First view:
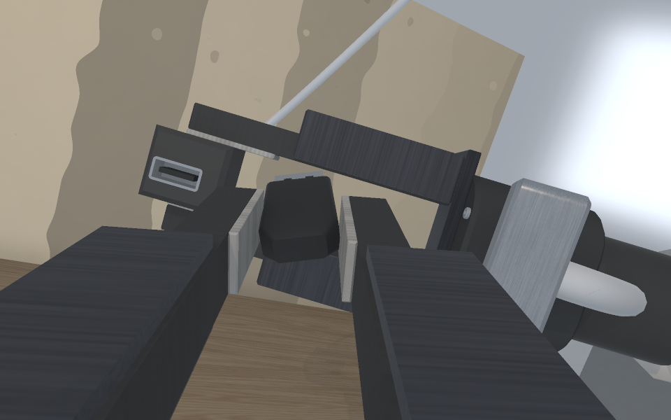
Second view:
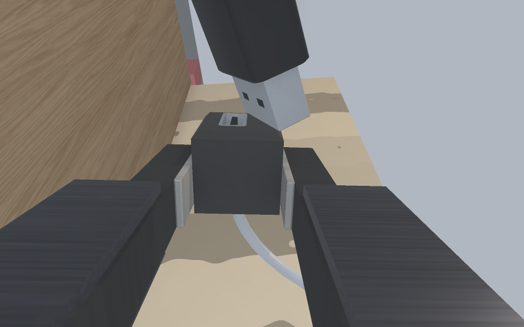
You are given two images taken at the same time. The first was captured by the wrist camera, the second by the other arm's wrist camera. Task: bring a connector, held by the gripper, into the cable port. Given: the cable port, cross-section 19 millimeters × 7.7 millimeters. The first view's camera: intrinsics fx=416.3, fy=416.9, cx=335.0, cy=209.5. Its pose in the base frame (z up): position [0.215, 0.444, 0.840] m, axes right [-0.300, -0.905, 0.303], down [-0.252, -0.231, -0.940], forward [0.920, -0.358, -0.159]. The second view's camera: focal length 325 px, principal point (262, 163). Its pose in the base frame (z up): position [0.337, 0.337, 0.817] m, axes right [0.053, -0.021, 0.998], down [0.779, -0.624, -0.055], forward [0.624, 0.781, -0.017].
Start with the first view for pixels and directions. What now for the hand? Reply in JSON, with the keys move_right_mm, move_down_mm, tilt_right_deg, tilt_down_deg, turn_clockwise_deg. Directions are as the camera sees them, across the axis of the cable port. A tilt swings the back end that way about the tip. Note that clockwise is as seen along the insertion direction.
{"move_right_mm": -53.1, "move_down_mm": -3.1, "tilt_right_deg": -3, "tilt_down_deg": -22, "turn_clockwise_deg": 23}

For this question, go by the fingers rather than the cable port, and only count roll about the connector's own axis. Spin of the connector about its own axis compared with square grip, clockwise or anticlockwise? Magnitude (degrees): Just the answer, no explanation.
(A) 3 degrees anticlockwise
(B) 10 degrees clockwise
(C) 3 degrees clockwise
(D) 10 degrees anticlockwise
D
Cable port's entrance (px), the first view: (175, 174)
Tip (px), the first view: (299, 181)
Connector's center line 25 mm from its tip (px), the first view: (300, 209)
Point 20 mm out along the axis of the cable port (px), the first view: (157, 173)
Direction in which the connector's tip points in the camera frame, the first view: [-0.08, -0.44, 0.89]
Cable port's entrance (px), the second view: (233, 119)
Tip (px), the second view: (274, 113)
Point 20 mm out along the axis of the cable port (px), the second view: (234, 65)
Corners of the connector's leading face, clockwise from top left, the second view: (245, 112), (270, 99), (310, 116), (279, 132)
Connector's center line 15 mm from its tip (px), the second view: (253, 47)
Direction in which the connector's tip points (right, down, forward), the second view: [0.31, 0.82, 0.48]
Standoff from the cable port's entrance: 14 mm
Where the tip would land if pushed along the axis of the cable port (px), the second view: (272, 170)
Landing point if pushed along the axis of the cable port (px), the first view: (301, 181)
